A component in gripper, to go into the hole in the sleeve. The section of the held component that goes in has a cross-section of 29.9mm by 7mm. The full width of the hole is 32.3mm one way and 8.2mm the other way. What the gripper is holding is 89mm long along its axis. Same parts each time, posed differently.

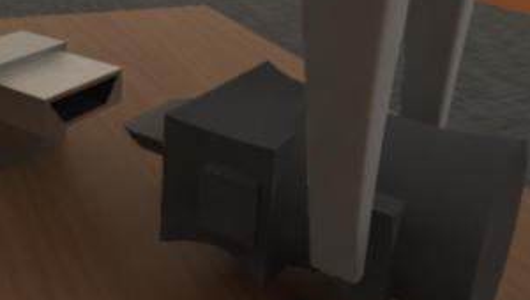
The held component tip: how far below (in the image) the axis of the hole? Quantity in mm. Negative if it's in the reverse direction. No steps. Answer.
-0.2

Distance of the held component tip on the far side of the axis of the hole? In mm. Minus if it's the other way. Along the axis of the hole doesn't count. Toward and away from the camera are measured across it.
0.4

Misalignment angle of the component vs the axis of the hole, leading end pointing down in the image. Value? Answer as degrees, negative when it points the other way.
0

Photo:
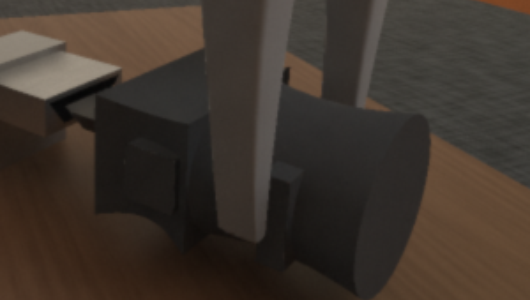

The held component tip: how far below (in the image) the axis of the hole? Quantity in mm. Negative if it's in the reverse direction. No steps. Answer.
0.3

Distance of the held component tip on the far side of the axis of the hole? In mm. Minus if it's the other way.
0.1

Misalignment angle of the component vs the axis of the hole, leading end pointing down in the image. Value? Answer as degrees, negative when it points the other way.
0

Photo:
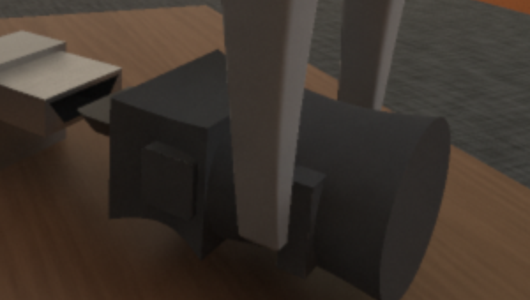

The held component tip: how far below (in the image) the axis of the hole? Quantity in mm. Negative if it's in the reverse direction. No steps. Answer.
0.0

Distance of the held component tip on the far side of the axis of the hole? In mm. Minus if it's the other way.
0.0

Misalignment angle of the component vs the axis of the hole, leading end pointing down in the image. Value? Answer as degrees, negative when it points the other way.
0

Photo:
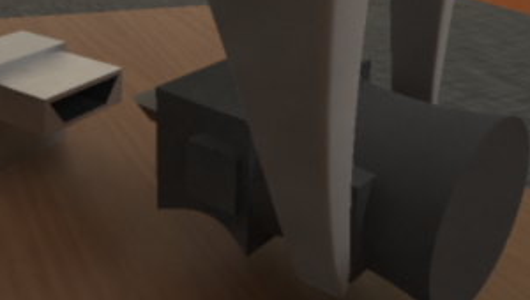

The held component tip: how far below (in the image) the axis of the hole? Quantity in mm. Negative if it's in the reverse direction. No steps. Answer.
-8.4

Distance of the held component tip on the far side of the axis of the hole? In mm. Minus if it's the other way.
6.1

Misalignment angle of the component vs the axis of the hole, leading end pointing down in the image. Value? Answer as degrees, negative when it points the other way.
-3

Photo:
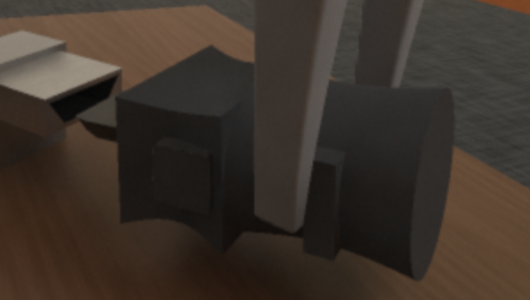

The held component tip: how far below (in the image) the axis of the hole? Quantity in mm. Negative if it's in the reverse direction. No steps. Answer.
1.8

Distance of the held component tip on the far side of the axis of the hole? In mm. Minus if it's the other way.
-3.7

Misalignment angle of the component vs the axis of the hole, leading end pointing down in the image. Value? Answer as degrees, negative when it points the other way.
6

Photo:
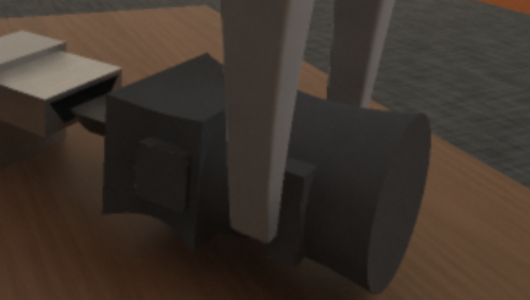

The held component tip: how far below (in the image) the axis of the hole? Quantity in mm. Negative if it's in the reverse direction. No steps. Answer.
1.0

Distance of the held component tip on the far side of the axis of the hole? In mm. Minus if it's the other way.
2.3

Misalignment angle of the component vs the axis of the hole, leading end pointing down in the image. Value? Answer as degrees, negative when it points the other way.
1

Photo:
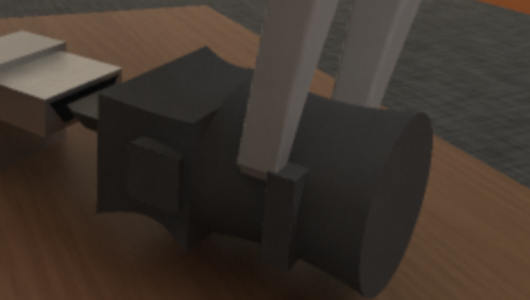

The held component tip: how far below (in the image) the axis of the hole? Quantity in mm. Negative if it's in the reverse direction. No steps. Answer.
-0.2

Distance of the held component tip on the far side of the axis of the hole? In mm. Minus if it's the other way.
-0.2

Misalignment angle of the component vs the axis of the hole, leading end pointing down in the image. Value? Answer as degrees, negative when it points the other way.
0

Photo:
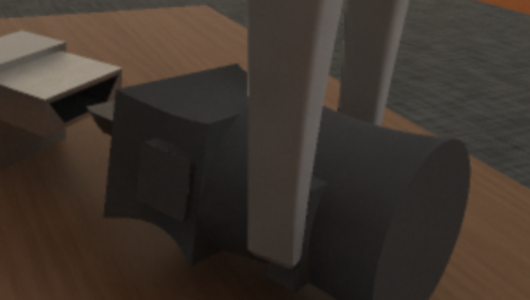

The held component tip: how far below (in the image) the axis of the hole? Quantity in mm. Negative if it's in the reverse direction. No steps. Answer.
-0.2

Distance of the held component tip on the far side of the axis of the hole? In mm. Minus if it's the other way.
-0.6

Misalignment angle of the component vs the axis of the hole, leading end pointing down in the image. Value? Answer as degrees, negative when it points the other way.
-3
